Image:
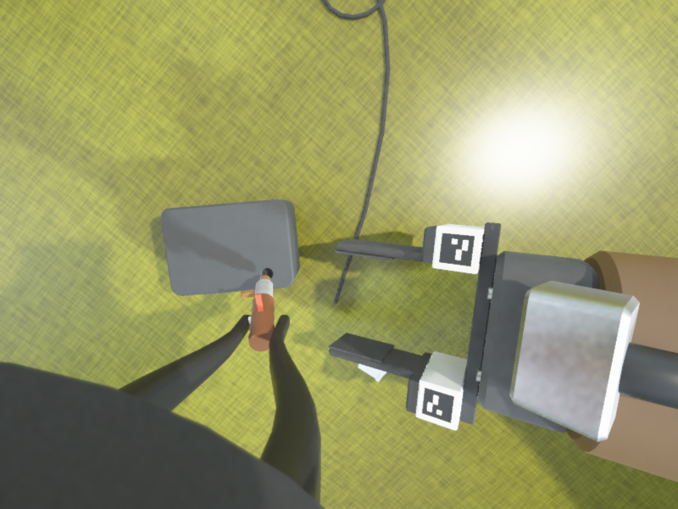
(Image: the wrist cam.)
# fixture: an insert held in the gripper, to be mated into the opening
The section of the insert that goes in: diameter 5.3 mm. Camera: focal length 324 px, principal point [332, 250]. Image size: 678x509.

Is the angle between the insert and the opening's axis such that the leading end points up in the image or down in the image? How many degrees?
up, 17.3°

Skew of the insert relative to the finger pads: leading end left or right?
left

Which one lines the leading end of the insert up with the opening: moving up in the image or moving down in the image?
up

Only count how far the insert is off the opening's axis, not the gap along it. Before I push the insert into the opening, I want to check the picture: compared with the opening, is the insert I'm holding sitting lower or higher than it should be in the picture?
lower

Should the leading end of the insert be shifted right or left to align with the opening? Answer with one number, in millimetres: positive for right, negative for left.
0.0

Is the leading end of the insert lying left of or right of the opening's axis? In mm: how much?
0.0 mm
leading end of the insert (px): [264, 279]
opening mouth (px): [267, 273]
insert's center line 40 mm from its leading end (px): [261, 333]
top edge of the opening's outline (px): [267, 268]
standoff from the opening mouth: 6.2 mm
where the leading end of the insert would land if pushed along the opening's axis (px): [267, 276]
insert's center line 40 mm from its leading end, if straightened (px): [241, 305]
